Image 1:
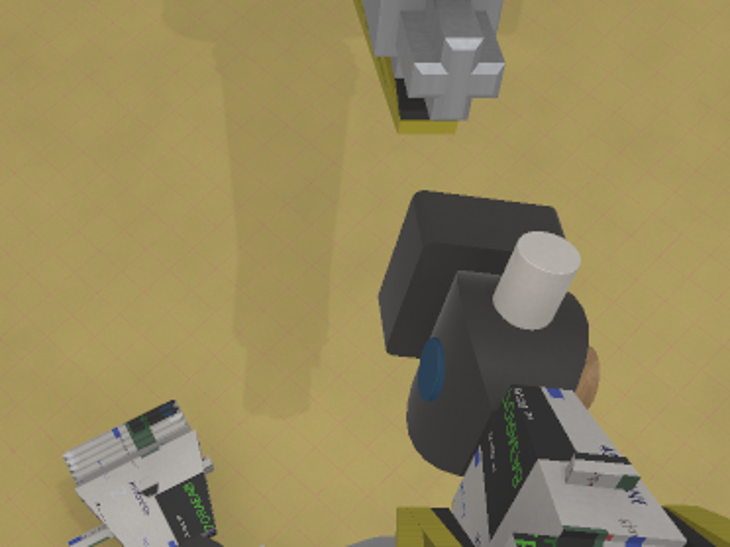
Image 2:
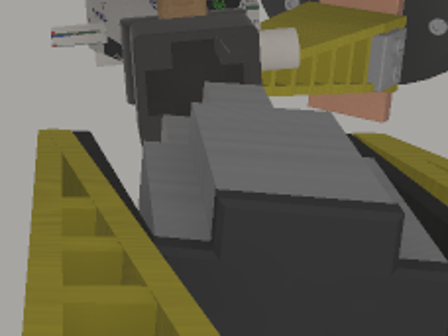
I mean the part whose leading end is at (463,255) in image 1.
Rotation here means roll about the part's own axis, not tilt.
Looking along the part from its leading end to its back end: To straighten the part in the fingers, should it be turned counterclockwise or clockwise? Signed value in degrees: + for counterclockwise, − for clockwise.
-8

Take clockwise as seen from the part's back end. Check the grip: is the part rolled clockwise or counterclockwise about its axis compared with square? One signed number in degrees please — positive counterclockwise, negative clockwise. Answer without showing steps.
-8

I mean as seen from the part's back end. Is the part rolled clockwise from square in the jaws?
Yes

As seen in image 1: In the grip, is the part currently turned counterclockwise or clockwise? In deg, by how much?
Clockwise, 8 degrees
